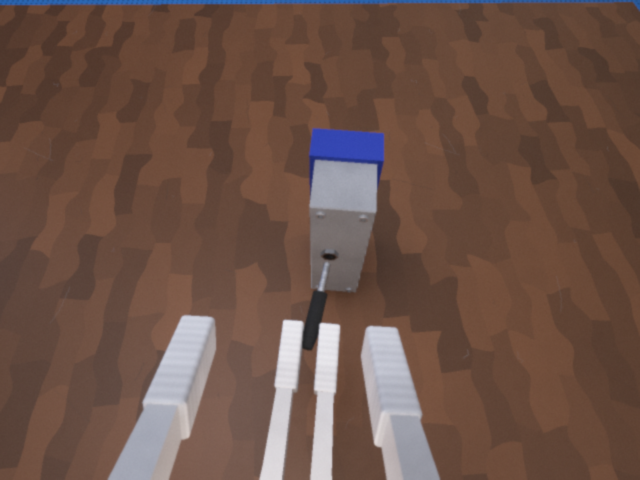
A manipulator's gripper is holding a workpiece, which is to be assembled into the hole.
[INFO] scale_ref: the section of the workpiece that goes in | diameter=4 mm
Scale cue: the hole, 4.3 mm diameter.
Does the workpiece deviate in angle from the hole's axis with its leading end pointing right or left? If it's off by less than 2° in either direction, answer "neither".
Right
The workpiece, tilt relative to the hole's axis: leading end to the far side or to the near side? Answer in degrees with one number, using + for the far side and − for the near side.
0.5
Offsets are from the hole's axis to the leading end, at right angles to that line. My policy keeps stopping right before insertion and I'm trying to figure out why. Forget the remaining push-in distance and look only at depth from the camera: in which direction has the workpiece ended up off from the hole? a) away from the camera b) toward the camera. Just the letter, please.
b
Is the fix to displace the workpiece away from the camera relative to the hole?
Yes
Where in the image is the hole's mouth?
[329, 256]
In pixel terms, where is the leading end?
[327, 263]
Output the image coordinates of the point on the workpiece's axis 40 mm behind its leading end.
[310, 334]
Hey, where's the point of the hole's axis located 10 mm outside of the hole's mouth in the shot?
[328, 272]
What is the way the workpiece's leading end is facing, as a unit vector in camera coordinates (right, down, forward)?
[0.22, -0.84, 0.49]
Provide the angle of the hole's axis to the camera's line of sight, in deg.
63.1°
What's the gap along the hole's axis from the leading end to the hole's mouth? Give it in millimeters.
8.0 mm
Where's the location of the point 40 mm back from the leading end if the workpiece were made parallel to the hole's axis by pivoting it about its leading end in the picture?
[321, 336]
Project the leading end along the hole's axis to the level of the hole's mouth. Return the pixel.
[328, 250]
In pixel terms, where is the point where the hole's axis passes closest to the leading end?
[328, 269]
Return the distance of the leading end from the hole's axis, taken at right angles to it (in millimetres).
8.0 mm
